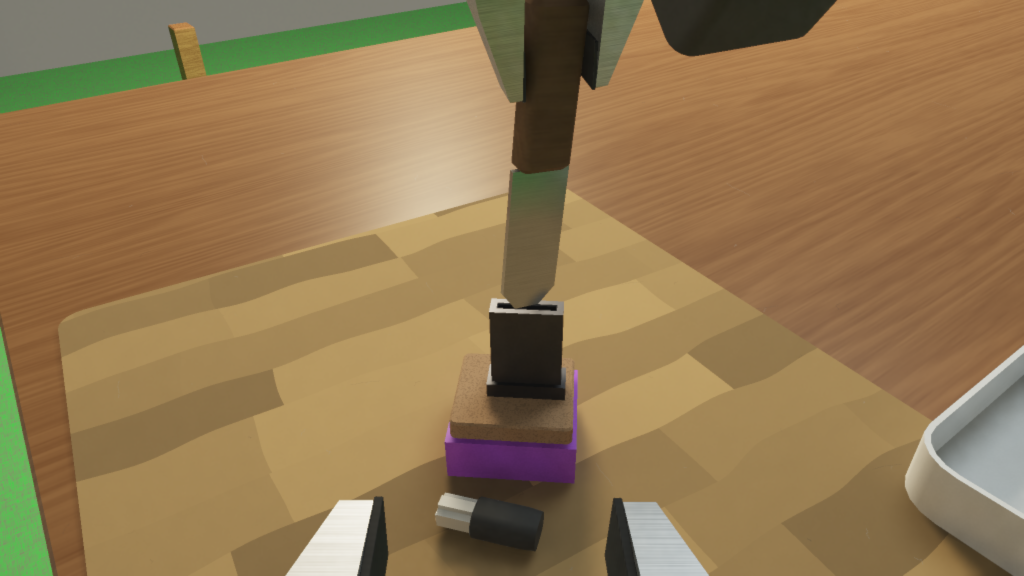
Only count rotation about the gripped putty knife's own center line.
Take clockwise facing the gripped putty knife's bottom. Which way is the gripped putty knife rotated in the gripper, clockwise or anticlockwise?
Clockwise
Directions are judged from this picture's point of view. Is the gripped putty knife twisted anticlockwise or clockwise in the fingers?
Anticlockwise
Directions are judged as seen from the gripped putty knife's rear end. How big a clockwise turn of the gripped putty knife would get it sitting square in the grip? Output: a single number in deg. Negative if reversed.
9
